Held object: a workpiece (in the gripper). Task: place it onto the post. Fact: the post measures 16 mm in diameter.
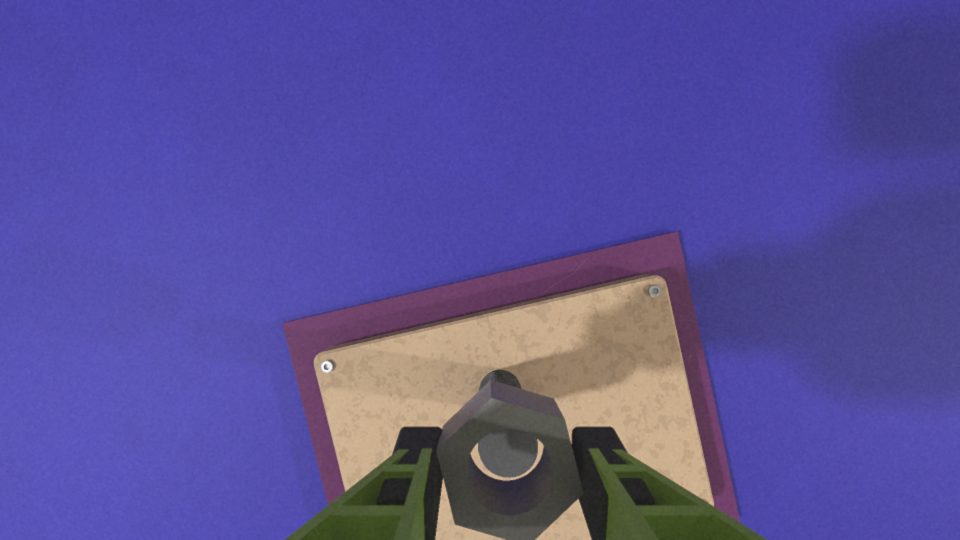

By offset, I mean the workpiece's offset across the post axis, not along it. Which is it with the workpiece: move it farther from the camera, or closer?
Move it farther from the camera, 7.8 mm.

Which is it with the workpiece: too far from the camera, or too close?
Too close to the camera, 7.8 mm.

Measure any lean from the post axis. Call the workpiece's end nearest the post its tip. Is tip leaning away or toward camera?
away
